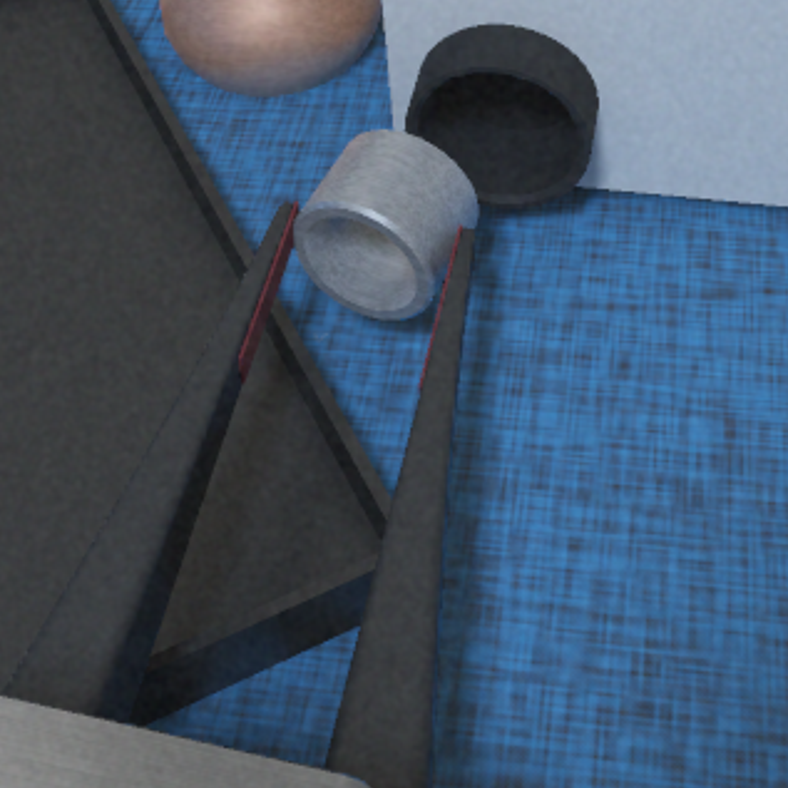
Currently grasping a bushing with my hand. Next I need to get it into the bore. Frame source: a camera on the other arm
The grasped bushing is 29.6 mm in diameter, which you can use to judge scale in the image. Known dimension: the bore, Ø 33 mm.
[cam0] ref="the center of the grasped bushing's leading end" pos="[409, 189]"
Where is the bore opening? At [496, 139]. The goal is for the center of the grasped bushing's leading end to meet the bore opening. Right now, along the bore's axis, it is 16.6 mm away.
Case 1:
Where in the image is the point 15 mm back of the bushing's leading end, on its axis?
[375, 240]

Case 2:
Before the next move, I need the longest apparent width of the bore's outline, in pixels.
164

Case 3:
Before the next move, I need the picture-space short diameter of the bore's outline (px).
119

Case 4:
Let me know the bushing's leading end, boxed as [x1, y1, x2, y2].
[342, 129, 478, 246]

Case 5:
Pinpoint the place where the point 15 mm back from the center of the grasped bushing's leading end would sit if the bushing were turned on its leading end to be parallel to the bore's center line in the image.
[393, 244]

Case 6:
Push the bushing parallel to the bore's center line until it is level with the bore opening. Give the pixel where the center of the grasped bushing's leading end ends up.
[425, 132]

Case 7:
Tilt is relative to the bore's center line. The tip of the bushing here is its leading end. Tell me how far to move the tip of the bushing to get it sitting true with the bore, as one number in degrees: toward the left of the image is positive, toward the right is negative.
13.1°

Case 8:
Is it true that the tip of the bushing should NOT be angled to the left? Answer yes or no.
no

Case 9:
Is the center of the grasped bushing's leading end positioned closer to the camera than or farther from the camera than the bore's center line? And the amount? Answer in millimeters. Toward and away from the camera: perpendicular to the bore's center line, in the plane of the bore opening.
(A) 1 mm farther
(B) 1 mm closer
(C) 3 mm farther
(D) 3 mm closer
C

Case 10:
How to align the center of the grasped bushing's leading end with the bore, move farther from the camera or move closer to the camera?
closer

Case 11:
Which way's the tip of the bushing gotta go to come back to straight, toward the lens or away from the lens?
Away

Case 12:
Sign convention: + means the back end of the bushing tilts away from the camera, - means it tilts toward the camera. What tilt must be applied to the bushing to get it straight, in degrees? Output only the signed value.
-3.4

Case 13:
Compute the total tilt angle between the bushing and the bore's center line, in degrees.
13.6
